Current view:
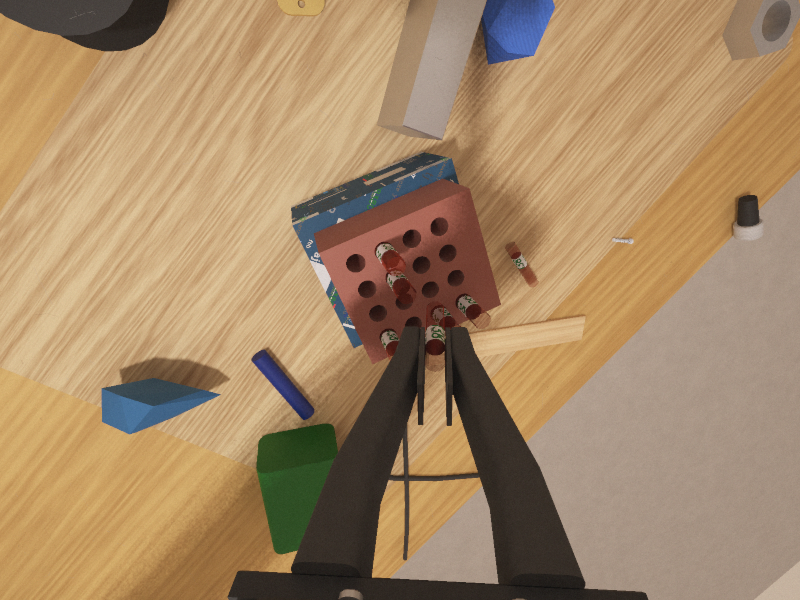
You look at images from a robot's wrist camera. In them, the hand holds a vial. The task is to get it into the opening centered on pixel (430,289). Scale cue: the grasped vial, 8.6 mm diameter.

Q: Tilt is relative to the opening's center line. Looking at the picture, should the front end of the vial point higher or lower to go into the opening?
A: lower
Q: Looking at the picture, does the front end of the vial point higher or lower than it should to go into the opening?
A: higher
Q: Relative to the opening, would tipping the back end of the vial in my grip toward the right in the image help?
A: Yes
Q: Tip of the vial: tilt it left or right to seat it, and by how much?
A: Left by 19°
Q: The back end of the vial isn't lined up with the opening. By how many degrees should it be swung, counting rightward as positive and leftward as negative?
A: +19°
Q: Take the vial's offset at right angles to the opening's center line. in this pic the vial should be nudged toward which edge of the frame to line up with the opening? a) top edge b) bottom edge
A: a
